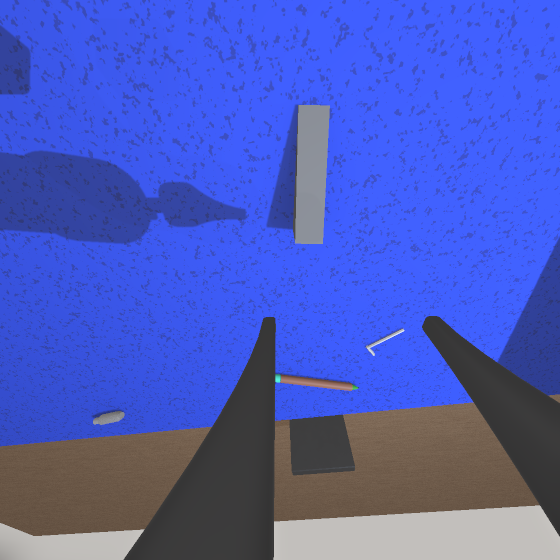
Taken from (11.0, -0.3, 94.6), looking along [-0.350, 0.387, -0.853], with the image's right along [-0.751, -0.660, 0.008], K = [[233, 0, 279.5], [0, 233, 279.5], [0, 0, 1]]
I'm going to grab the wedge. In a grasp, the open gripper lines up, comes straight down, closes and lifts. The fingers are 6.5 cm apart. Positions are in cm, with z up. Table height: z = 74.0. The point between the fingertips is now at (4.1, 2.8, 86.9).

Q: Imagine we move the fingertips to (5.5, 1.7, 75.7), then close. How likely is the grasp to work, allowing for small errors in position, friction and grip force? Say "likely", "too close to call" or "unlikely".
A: likely
